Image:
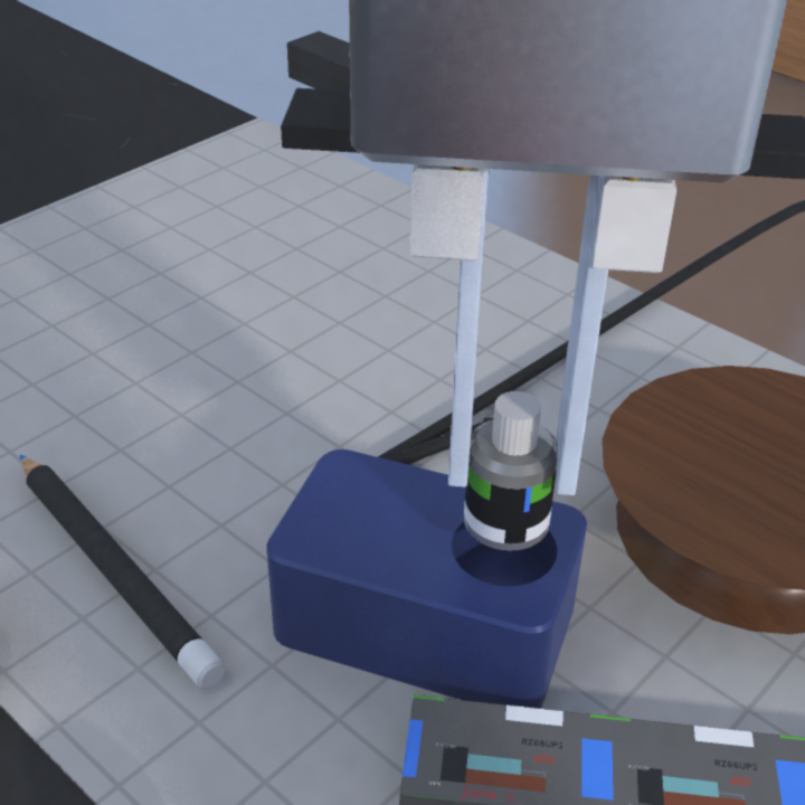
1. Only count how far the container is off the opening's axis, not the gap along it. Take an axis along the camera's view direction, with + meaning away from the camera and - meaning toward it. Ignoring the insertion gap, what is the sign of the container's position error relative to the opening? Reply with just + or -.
+

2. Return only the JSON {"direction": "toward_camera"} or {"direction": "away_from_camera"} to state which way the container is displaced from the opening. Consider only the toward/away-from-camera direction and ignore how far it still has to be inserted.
{"direction": "away_from_camera"}

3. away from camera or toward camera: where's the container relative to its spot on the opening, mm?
away from camera, 1.4 mm
